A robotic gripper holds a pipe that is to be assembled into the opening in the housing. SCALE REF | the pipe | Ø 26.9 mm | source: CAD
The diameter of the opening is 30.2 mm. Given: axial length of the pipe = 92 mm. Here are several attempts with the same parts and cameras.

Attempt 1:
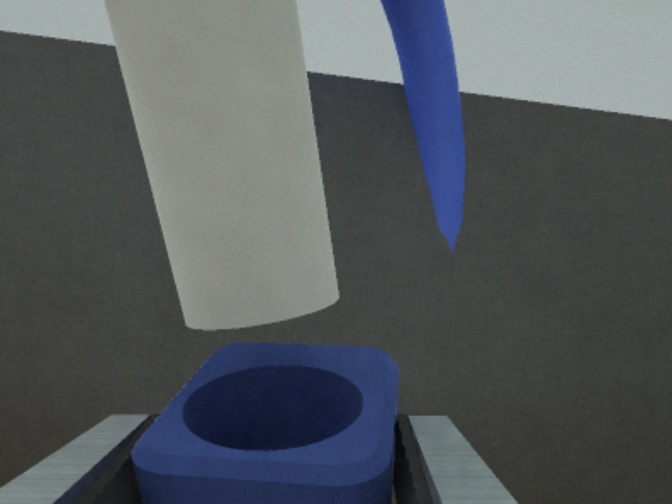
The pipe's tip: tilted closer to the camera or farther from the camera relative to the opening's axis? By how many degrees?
8.0 degrees closer
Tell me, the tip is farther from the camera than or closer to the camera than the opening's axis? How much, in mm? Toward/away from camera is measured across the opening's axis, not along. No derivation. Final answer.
11.3 mm farther

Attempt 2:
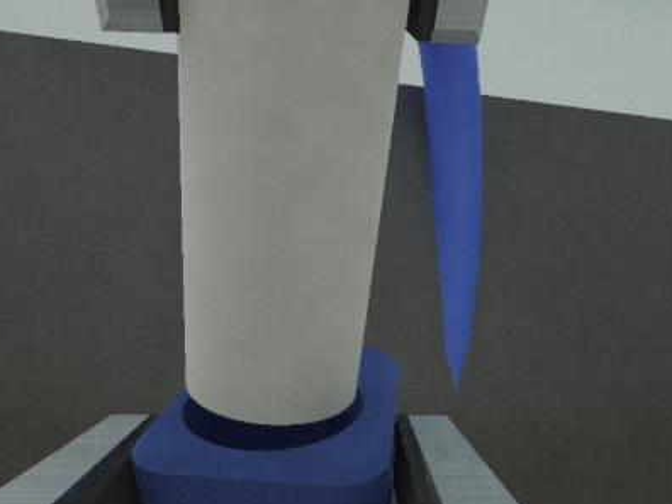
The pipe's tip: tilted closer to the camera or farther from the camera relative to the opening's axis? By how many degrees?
0.0 degrees
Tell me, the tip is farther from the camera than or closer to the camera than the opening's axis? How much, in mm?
2.1 mm closer

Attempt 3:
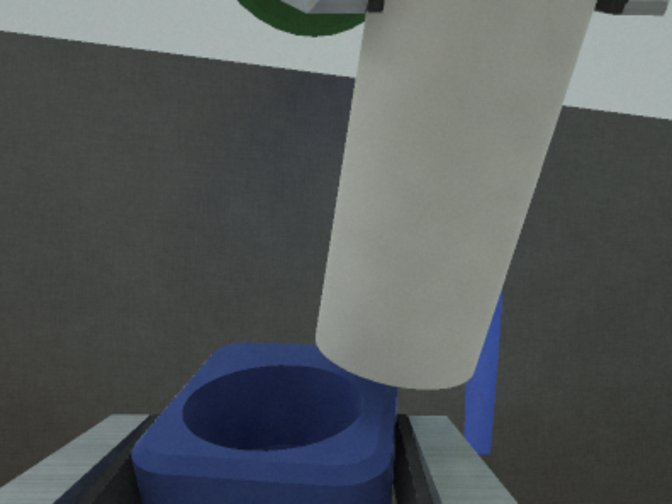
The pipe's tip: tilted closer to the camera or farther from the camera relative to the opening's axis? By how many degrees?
2.3 degrees farther
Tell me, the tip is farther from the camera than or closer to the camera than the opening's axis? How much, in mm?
3.6 mm farther

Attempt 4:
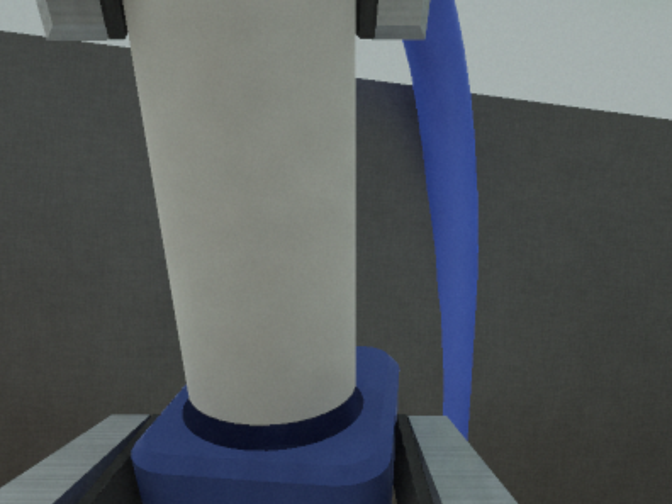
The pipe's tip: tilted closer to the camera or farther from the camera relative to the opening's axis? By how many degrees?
0.0 degrees
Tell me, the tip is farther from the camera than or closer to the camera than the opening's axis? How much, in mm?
1.2 mm closer

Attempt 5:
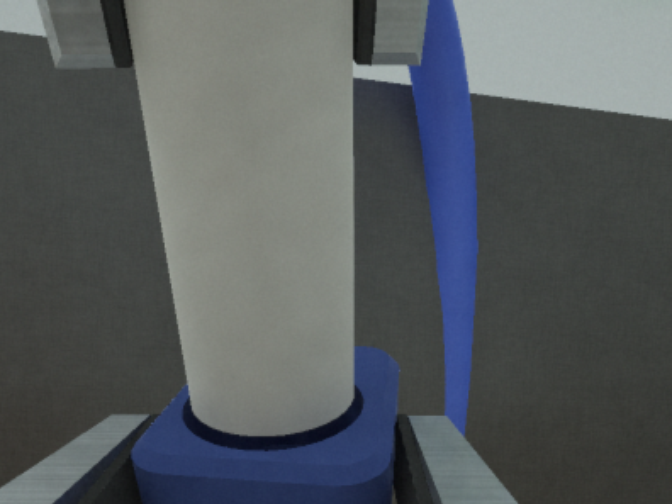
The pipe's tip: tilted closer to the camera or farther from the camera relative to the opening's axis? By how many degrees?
0.0 degrees
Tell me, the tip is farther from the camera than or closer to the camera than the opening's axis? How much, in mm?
0.0 mm

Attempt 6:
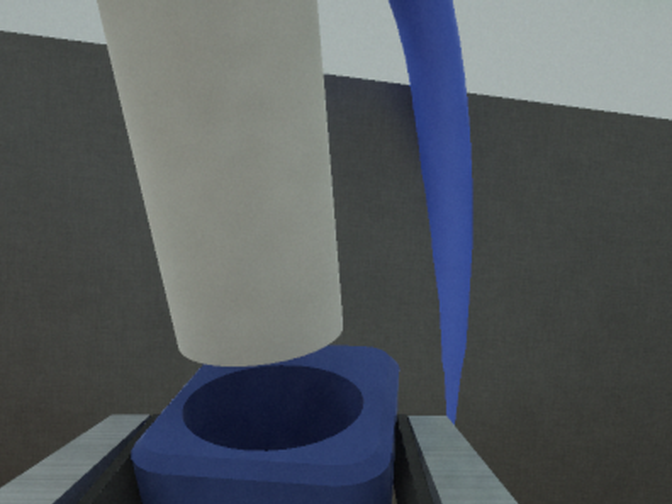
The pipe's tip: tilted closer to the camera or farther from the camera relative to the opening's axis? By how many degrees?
0.7 degrees closer
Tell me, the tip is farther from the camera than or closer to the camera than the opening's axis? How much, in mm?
3.9 mm farther

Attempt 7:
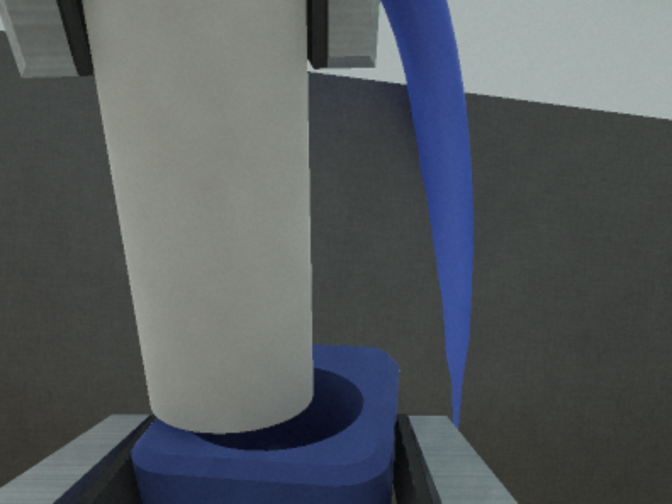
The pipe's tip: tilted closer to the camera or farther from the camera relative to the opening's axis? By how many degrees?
1.8 degrees closer
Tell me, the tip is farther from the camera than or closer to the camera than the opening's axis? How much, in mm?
2.2 mm farther

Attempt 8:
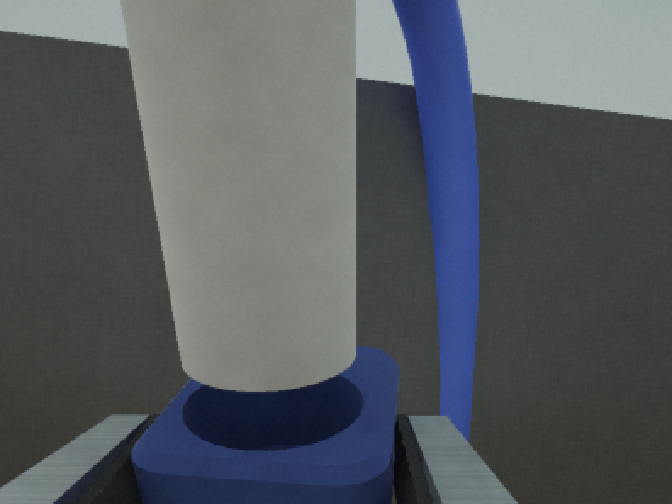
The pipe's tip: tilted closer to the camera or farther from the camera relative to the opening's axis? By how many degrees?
0.0 degrees
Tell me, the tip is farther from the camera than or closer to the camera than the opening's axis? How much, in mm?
2.4 mm closer
